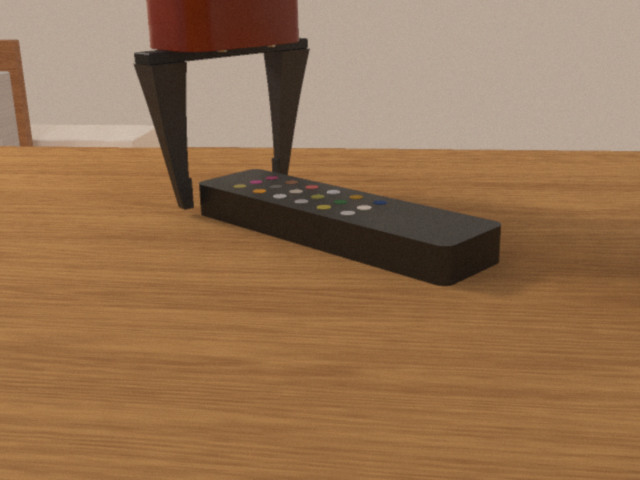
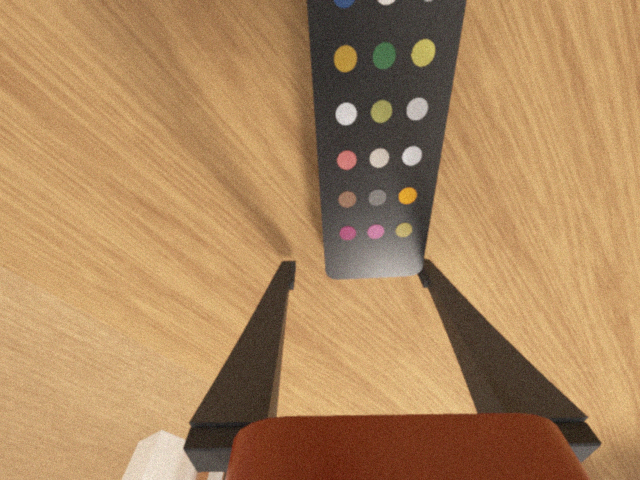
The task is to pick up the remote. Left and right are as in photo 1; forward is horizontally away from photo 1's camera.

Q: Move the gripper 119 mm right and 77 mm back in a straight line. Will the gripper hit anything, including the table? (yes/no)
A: yes
